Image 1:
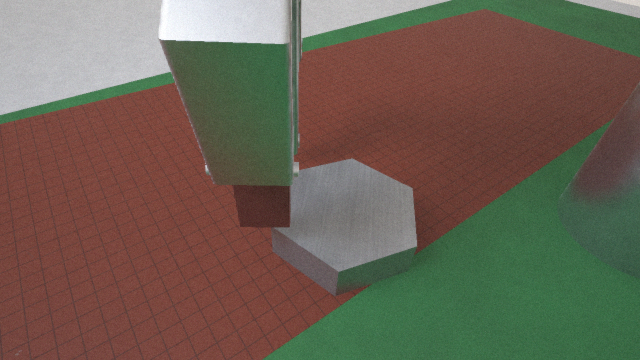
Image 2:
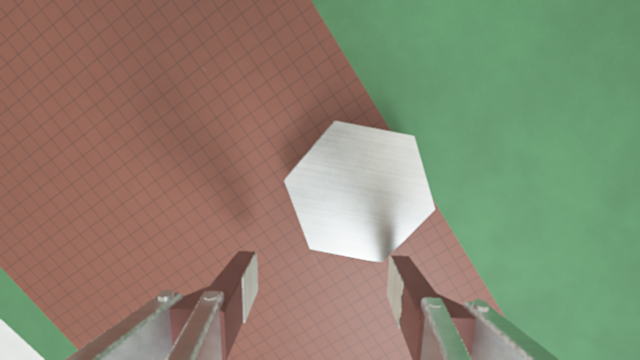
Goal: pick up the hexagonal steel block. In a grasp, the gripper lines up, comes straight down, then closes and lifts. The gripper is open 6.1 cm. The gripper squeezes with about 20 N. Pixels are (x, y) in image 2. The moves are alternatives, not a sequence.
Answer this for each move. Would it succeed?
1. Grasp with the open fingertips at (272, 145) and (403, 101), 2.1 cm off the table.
No.
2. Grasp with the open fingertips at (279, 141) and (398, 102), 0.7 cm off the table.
No.
